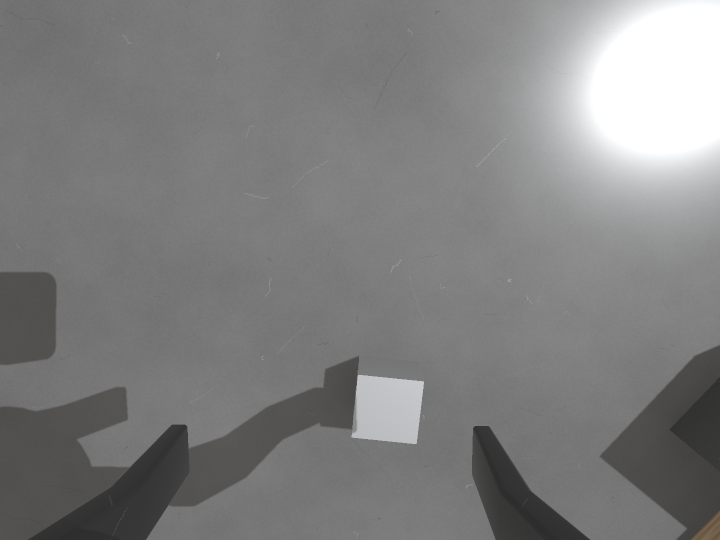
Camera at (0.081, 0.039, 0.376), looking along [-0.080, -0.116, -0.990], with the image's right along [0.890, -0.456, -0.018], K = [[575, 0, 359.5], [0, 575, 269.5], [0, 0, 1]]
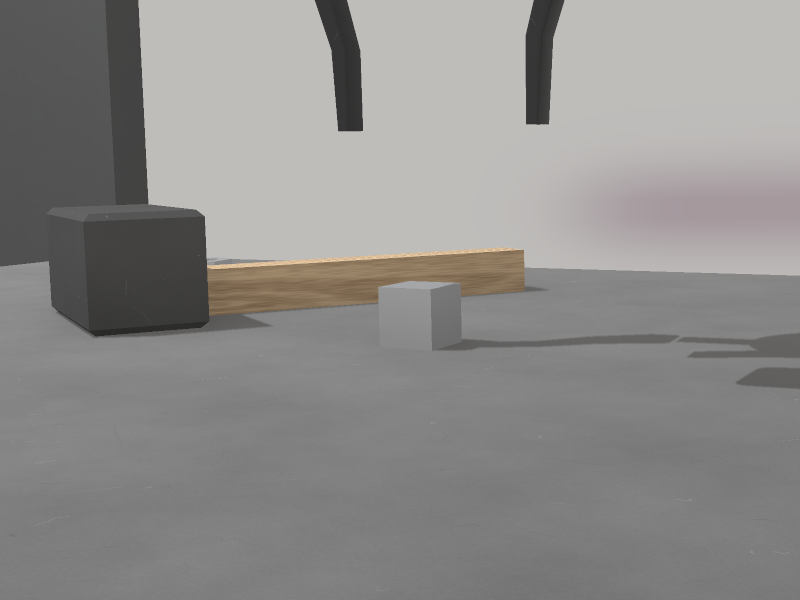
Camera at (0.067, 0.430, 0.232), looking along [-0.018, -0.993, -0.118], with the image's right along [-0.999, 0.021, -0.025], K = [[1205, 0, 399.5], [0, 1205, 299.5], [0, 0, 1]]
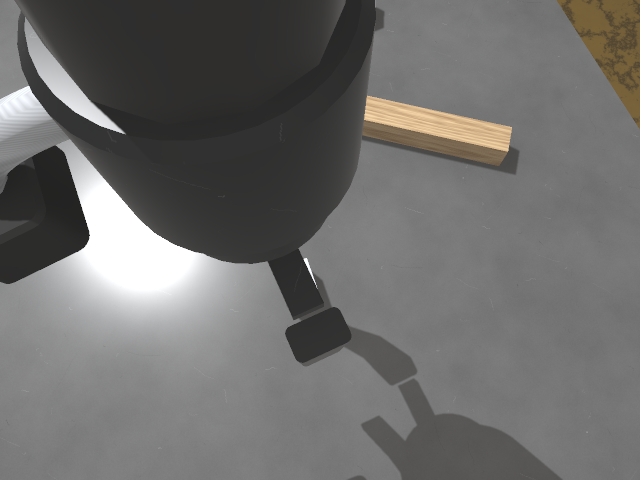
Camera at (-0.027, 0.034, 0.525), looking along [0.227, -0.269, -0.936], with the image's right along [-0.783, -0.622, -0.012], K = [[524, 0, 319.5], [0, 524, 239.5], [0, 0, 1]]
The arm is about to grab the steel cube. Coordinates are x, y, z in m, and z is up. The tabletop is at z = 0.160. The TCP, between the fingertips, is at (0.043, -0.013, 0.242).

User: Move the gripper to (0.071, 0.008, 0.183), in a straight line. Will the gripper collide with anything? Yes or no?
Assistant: No
